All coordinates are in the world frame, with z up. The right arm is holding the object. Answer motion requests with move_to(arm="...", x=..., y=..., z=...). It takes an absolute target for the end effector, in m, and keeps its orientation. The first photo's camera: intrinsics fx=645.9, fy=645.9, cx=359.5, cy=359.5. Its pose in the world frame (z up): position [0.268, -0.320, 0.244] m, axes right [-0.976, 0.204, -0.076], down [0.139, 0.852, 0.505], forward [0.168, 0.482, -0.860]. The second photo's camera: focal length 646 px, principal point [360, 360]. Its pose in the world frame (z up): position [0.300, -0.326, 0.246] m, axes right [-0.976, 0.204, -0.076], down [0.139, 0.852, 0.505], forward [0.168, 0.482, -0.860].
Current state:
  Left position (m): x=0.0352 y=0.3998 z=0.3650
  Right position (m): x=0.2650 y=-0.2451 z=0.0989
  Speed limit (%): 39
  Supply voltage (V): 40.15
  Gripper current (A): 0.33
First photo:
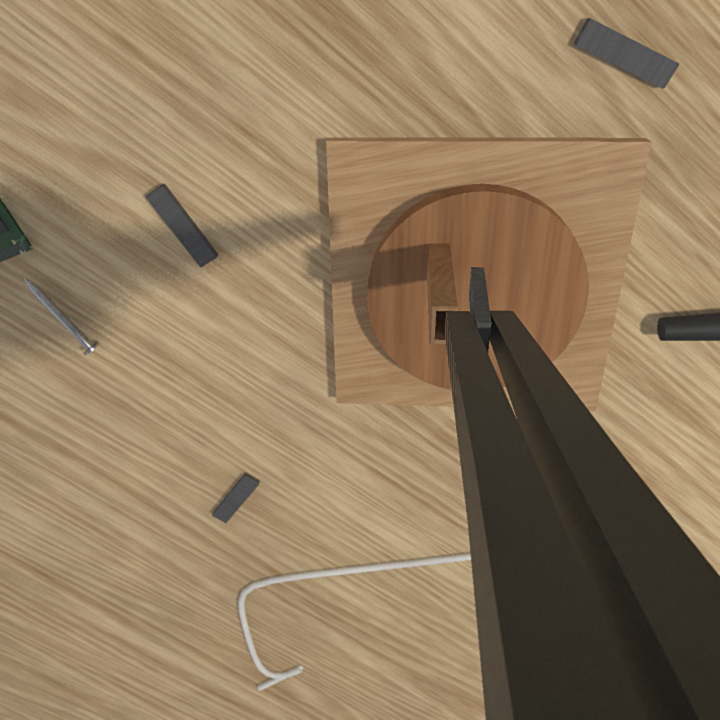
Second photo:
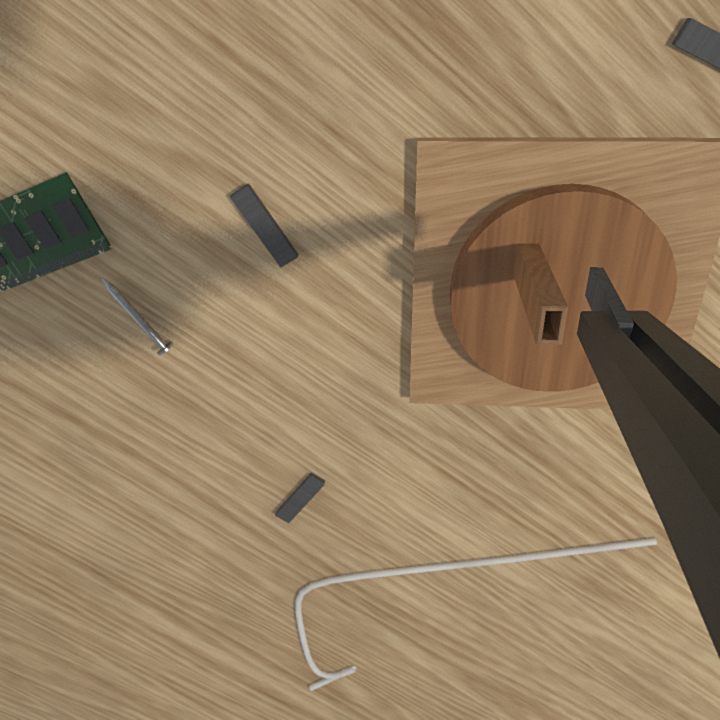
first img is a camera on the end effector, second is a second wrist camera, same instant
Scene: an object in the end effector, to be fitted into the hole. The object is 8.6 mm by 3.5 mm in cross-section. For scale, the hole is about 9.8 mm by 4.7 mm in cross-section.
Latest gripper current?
0.33 A
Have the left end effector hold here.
move_to(arm="left", x=0.0352, y=0.3998, z=0.3650)
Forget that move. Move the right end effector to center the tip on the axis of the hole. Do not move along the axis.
move_to(arm="right", x=0.2762, y=-0.2296, z=0.0989)
